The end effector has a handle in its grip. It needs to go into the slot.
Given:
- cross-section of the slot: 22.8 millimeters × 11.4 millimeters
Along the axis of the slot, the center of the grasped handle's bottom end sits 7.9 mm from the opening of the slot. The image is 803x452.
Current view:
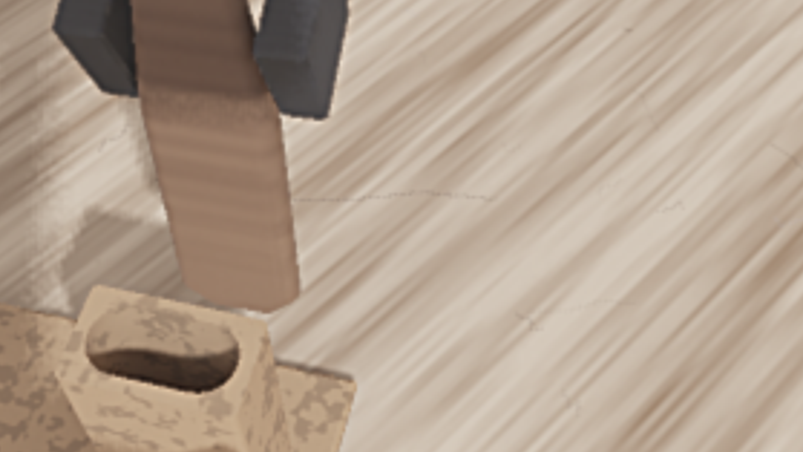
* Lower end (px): (244, 299)
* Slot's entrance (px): (161, 348)
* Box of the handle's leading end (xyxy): [209, 286, 278, 313]
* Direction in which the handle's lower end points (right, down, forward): [0.04, 0.64, 0.76]
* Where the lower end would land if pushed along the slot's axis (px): (250, 328)
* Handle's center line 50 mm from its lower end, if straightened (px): (186, 46)
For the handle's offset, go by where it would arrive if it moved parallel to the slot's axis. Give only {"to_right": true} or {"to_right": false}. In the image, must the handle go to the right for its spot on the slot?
{"to_right": false}
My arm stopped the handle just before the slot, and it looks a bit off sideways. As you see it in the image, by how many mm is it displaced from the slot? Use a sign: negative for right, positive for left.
-13 mm
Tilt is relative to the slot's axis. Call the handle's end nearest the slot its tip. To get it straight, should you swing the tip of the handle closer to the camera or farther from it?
farther
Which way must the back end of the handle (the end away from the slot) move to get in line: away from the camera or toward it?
Toward it
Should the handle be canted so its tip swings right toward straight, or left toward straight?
Right
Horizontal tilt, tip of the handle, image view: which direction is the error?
Left
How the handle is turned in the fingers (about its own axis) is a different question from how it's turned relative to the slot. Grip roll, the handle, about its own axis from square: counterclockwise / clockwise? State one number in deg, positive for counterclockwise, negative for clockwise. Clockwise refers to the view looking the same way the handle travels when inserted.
-3
